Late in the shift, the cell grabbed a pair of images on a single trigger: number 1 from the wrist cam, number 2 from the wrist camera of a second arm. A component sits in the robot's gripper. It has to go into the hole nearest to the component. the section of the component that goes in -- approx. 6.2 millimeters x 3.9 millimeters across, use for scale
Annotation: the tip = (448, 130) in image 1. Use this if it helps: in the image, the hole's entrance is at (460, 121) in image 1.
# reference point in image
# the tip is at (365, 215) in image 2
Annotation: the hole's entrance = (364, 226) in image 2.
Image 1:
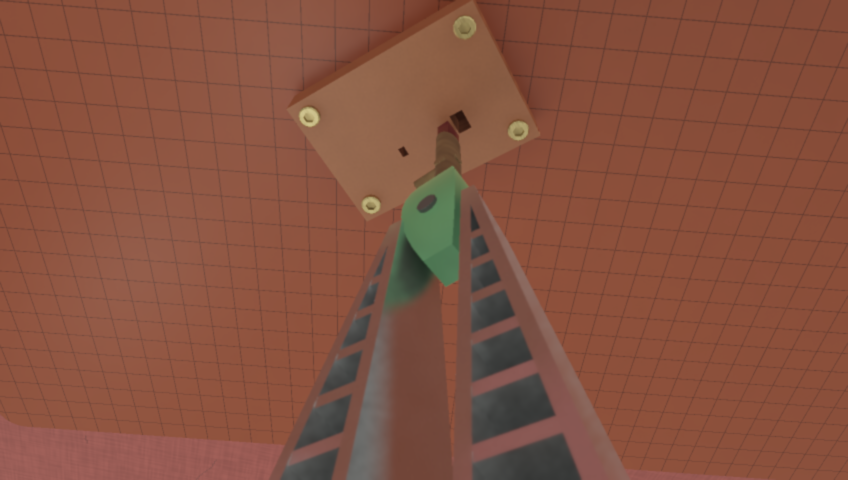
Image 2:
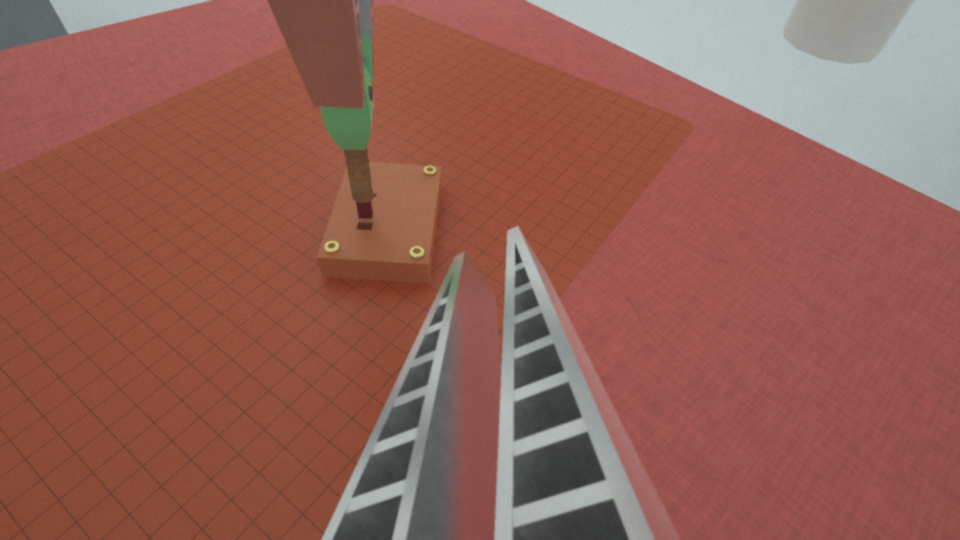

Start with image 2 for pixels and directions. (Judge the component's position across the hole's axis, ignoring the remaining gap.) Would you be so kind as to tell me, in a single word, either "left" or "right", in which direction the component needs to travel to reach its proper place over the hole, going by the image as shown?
left

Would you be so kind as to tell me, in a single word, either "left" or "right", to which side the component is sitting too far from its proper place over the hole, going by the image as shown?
right

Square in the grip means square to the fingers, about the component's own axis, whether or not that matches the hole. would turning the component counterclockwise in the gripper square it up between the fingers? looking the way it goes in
no

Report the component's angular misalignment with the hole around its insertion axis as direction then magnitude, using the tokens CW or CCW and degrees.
CCW 6

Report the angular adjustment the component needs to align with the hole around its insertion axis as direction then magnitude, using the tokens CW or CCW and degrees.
CW 6

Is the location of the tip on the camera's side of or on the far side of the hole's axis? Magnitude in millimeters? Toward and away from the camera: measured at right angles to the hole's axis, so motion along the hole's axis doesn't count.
Far side, 4 mm

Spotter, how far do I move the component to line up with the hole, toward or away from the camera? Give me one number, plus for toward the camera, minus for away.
+4 mm
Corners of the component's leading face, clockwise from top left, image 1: (437, 126), (447, 120), (458, 135), (448, 141)
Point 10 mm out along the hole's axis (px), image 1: (461, 133)
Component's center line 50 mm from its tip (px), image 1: (448, 206)
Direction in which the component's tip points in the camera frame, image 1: [0.03, -0.53, 0.85]
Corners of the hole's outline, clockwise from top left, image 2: (358, 222), (373, 223), (371, 230), (356, 229)
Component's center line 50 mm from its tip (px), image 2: (350, 120)
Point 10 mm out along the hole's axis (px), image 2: (361, 210)
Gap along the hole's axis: 2 mm
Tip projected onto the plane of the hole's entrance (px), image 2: (366, 219)
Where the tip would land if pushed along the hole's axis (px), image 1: (448, 128)

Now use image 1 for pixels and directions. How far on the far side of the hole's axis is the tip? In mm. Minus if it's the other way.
2

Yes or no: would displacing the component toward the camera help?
Yes
